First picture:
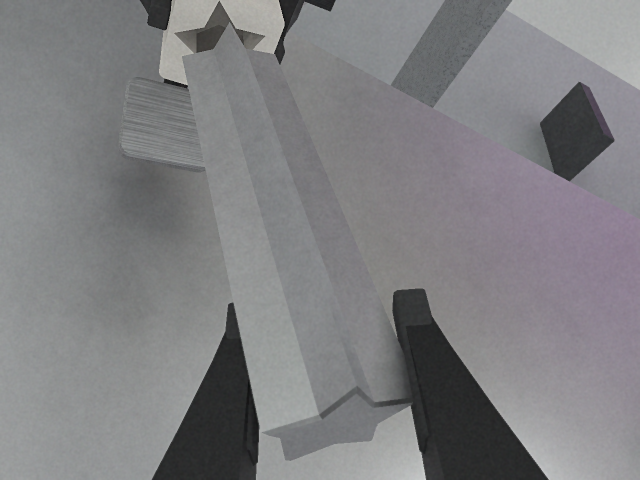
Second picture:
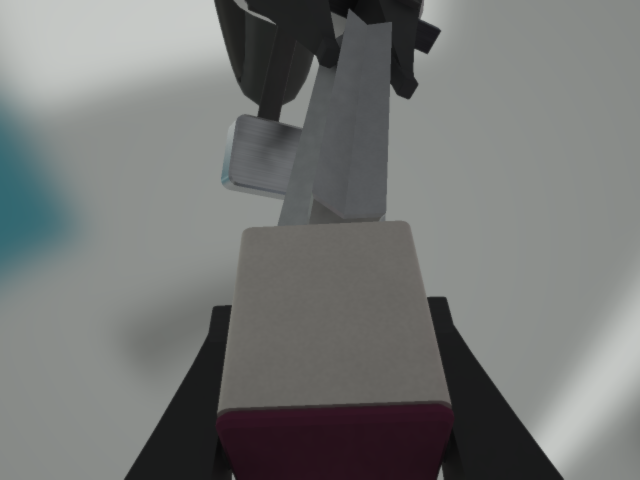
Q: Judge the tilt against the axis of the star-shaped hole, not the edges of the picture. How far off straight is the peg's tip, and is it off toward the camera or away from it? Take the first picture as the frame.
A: 3°, toward the camera

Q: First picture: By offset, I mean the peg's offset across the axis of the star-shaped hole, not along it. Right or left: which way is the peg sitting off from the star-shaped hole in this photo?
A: right

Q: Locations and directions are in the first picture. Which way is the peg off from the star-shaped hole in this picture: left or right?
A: right

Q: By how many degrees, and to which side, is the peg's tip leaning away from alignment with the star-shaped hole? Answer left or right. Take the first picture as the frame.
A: 7 degrees, left
